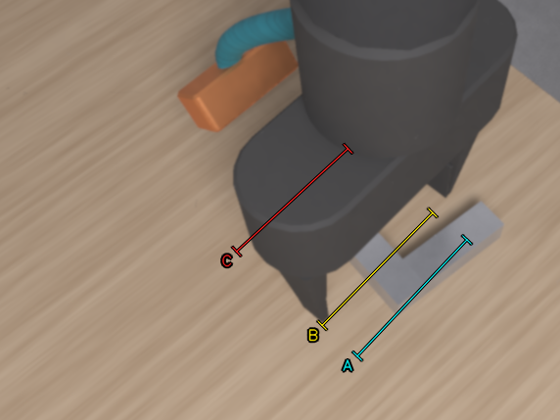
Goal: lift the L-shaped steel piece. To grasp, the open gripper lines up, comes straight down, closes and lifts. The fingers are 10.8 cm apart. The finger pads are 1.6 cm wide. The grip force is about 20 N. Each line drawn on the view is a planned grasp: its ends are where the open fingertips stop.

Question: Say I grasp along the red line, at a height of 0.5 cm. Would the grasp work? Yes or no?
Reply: No
